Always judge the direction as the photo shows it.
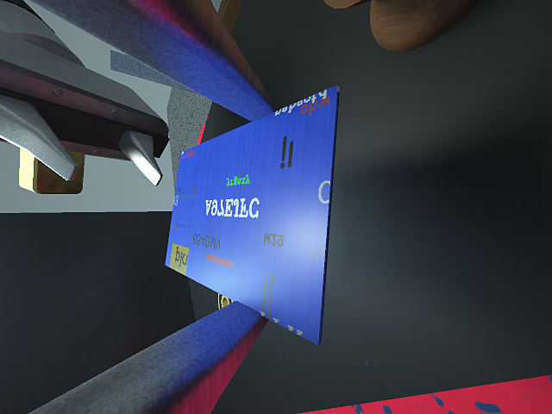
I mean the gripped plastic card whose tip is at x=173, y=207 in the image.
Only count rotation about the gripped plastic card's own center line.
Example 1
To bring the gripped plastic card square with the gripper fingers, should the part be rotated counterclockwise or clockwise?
Counterclockwise
